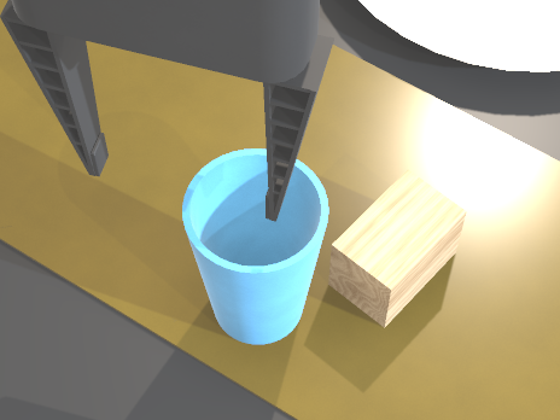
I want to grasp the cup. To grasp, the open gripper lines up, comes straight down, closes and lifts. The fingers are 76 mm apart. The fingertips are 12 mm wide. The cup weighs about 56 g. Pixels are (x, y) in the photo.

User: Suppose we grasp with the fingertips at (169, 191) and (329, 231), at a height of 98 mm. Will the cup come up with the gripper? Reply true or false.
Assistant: false
